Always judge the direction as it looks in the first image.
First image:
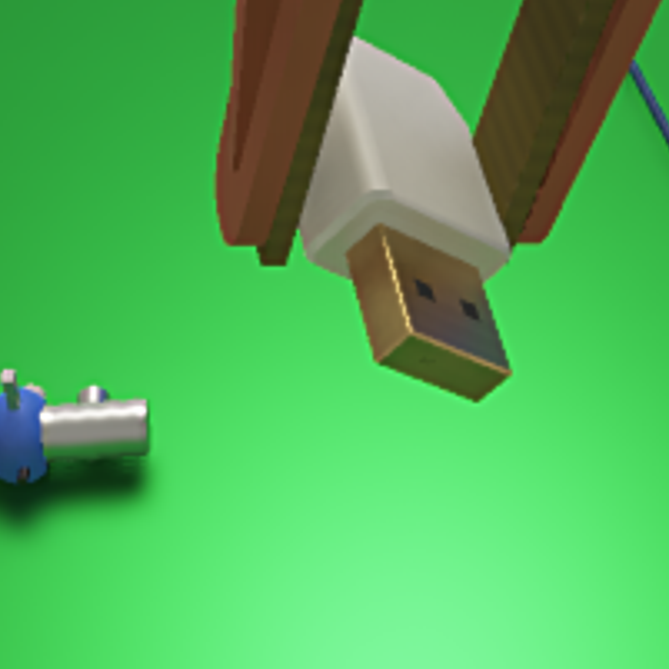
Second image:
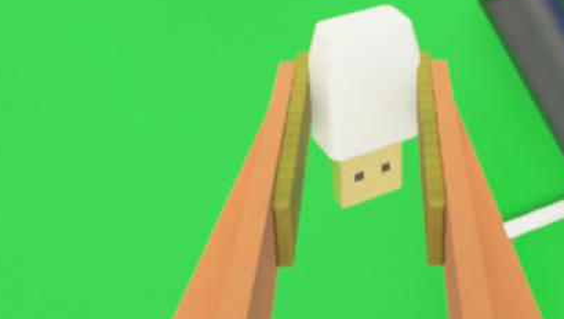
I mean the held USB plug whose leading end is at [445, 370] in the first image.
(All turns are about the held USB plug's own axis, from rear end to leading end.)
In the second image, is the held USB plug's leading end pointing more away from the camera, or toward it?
away
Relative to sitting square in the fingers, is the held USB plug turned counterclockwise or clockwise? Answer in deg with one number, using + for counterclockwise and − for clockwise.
-29
